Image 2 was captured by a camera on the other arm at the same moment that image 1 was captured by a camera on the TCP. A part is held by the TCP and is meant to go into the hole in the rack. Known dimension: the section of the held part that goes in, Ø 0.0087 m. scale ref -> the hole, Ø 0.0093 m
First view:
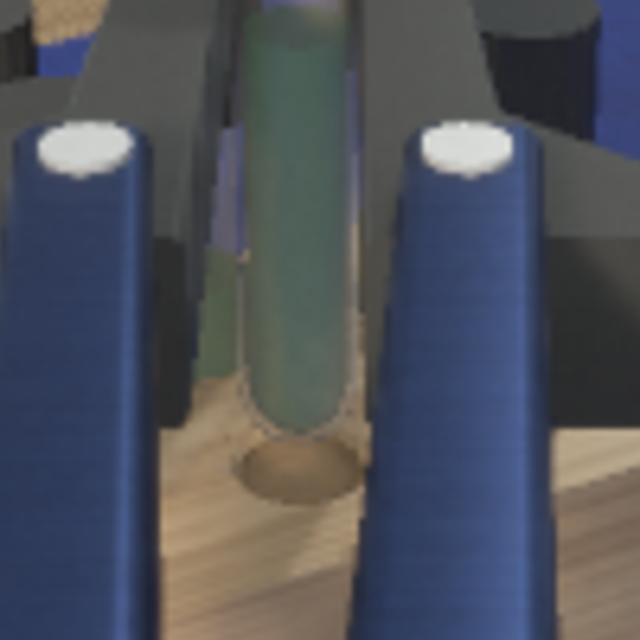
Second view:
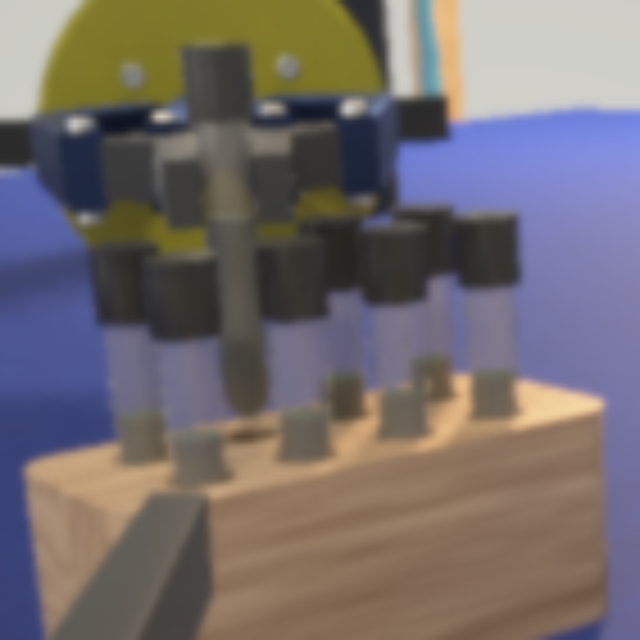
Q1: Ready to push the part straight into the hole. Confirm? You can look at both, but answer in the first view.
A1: Yes. It's lined up and straight, so slide it straight in.
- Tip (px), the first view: (298, 434)
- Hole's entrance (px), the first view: (301, 461)
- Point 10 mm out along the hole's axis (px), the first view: (301, 344)
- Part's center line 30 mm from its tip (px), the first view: (295, 62)
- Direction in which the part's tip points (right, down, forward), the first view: [0.00, 0.94, 0.34]
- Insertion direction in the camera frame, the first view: [0.00, 0.94, 0.35]
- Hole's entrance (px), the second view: (248, 435)
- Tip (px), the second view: (248, 420)
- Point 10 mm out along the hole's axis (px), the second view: (243, 374)
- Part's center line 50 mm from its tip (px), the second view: (220, 104)
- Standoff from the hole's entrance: 2.5 mm
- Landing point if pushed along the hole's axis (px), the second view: (250, 434)
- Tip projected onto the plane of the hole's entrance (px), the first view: (298, 463)
